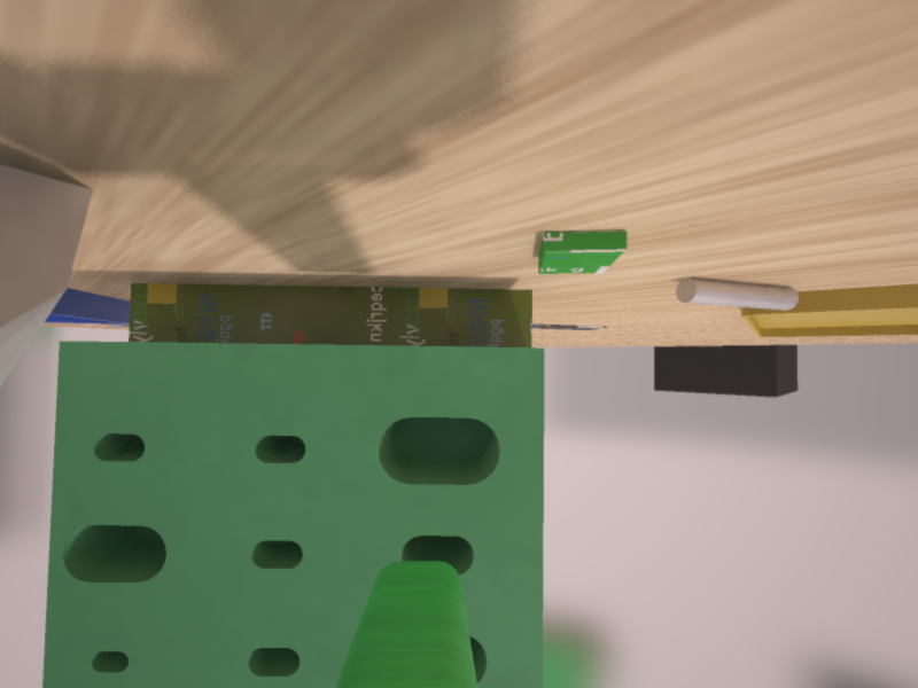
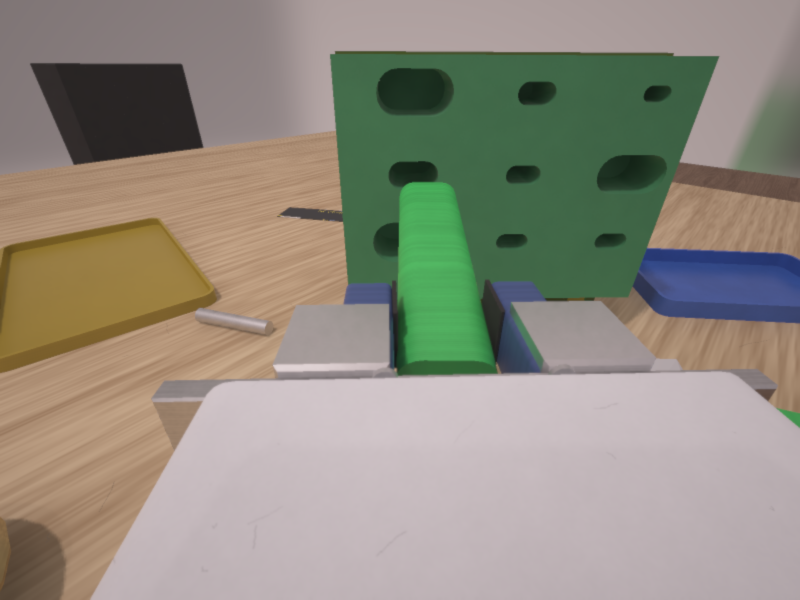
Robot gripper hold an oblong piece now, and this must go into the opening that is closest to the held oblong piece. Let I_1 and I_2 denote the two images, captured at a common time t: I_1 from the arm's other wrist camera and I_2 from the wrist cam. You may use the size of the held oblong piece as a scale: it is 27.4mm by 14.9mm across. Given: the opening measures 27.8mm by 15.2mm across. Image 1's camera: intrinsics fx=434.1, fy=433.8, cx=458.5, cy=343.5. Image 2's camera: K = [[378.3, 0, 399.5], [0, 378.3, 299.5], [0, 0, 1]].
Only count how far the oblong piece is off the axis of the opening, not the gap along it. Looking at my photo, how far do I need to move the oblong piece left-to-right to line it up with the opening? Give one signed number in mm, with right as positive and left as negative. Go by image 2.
-5 mm
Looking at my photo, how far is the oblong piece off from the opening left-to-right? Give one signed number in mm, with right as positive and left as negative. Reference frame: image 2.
+5 mm
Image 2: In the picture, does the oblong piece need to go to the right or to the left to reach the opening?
It needs to go to the left.
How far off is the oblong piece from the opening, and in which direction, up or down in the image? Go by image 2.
3 mm down
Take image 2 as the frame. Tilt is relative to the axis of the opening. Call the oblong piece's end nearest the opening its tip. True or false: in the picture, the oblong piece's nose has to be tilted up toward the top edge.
False
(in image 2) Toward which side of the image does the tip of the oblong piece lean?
Right
